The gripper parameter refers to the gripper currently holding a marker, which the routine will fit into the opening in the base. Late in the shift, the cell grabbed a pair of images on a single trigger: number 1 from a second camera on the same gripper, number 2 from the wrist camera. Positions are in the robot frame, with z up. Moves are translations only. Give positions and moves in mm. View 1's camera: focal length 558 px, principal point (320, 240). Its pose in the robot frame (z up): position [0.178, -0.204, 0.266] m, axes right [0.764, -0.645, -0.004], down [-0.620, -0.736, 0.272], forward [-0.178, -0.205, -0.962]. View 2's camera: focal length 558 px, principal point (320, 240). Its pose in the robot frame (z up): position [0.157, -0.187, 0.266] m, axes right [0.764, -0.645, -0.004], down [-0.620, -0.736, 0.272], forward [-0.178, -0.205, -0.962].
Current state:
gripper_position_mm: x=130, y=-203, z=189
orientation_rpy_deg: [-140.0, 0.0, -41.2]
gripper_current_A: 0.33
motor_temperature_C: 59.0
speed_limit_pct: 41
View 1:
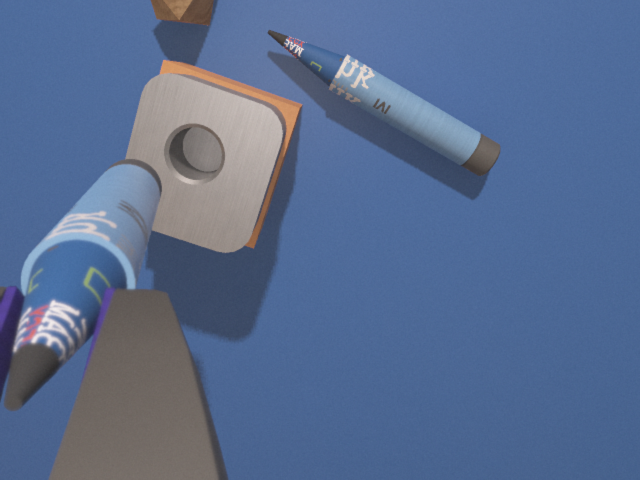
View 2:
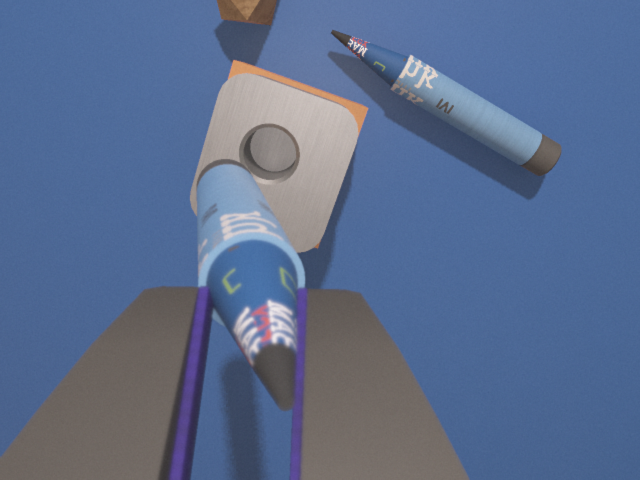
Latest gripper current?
0.33 A

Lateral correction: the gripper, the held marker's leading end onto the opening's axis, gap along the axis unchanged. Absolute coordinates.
x=140, y=-206, z=189
